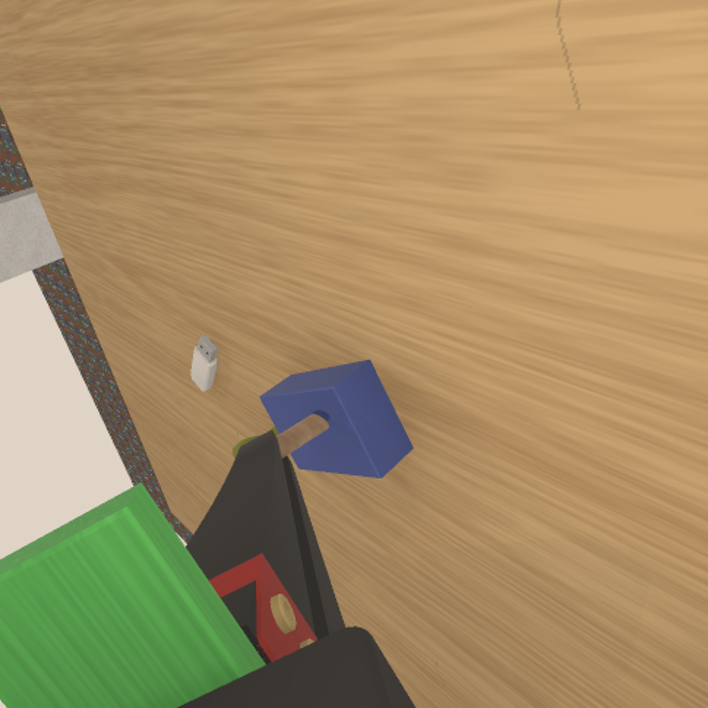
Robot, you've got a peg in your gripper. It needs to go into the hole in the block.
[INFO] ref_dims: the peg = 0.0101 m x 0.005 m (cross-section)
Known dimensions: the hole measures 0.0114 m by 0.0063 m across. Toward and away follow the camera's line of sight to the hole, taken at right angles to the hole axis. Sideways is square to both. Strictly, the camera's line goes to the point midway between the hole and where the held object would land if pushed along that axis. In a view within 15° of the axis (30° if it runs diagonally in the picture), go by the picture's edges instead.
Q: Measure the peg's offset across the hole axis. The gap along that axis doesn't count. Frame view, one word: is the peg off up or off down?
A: down
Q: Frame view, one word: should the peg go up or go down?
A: up
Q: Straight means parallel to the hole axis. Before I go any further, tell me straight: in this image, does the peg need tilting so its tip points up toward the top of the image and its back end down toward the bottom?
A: Yes
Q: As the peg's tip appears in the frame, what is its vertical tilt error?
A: Tip tilted down
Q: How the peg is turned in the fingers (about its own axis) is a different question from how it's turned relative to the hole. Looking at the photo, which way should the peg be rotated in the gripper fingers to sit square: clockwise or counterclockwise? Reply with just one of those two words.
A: counterclockwise
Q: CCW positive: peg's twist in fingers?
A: -29°
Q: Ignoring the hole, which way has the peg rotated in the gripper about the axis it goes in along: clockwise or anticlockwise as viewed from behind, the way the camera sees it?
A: clockwise
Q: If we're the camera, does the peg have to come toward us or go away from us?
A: away from us
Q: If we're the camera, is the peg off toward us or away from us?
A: toward us
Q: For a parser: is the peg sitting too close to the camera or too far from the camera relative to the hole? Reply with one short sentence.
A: It is too close to the camera.
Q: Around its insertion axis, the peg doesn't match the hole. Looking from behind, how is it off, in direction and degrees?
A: Clockwise by 29°
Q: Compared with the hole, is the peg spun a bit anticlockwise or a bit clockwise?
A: clockwise
